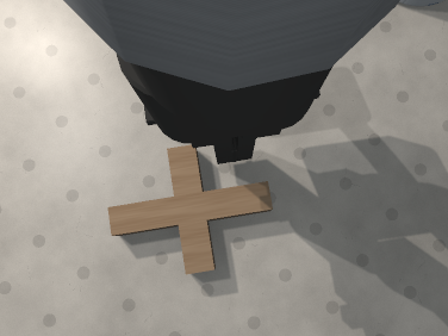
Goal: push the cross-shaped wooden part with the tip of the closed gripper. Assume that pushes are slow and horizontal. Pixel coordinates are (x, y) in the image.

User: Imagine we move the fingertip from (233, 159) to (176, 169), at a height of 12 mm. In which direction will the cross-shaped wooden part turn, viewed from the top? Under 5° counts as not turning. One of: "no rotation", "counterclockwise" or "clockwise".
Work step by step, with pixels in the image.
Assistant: In the image, it goes mostly left.
The center of mass is at (191, 209).
The push's line passes above the center of mass.
Pushing left, above the center of mass, turns it counterclockwise.
Answer: counterclockwise
